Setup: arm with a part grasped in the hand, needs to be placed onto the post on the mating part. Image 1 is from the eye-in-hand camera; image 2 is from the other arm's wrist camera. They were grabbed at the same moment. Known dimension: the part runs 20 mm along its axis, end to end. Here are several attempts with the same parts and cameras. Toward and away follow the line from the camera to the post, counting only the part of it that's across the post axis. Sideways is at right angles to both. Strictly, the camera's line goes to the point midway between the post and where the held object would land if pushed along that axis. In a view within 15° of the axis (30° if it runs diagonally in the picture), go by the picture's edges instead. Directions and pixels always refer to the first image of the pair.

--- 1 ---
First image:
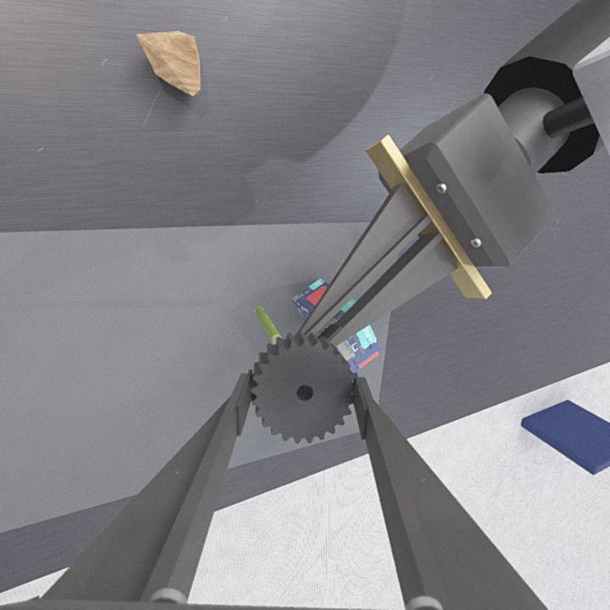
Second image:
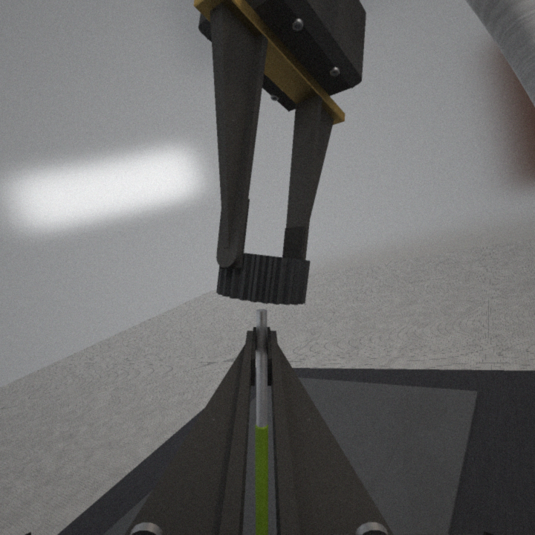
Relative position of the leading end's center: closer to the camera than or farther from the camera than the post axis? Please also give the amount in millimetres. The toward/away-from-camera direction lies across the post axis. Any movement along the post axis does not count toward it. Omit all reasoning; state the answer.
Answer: 0 mm
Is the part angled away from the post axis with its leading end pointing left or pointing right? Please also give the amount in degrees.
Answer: 3 degrees right
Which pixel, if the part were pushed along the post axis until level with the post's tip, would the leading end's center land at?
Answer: (296, 372)
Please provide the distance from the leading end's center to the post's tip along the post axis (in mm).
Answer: 6

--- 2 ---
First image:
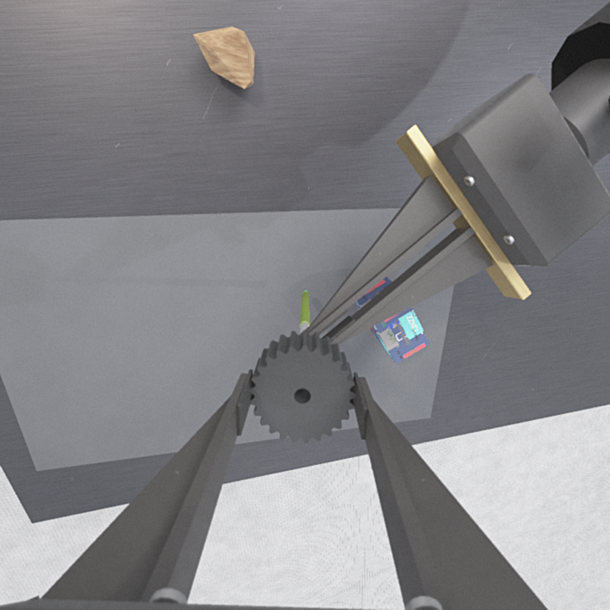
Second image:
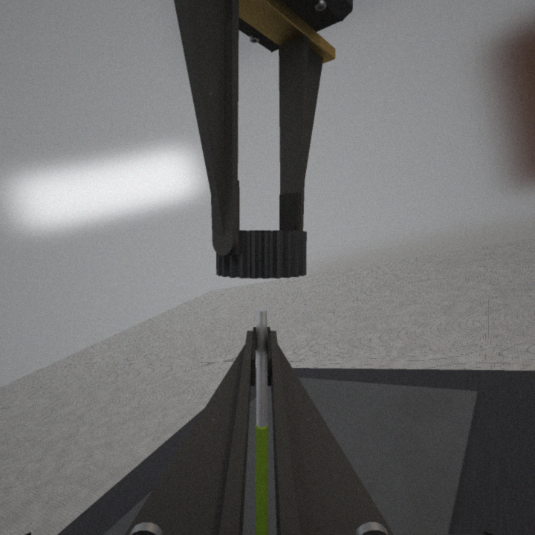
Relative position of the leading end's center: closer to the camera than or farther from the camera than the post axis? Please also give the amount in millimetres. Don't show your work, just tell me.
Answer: 0 mm
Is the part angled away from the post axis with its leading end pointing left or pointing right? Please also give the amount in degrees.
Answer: 0 degrees
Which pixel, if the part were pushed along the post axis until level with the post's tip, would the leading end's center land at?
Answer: (303, 360)
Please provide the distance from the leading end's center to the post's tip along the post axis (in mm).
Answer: 17

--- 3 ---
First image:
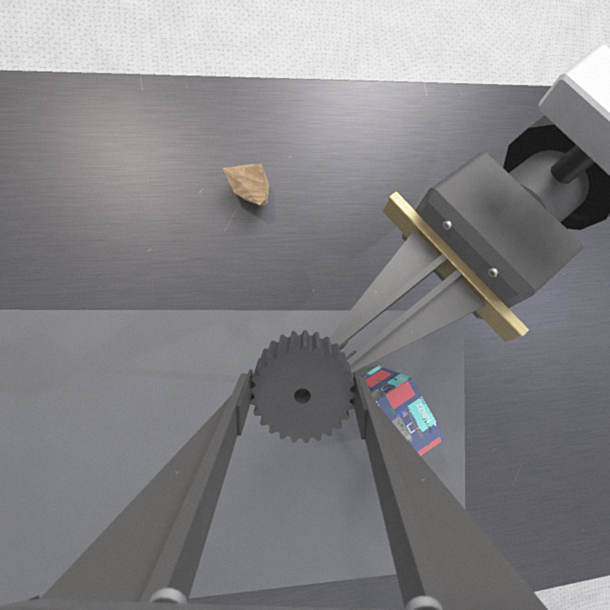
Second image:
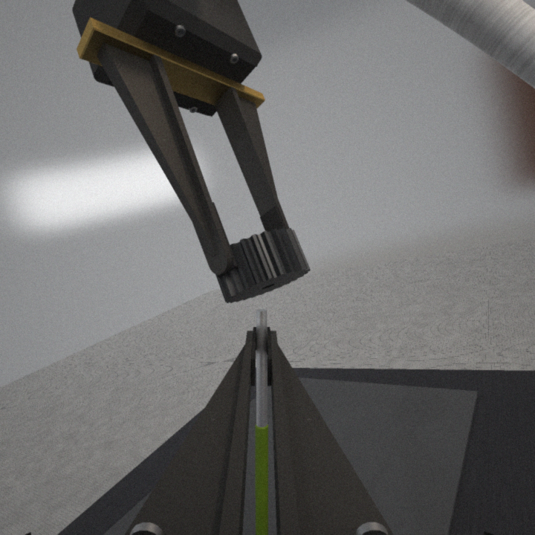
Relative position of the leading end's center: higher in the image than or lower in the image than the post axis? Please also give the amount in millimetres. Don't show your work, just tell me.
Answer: 4 mm higher
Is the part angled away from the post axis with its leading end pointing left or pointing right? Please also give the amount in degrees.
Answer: 1 degree left
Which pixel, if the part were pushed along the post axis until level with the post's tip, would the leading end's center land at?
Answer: (304, 375)
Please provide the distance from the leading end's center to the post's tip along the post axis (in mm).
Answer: 11
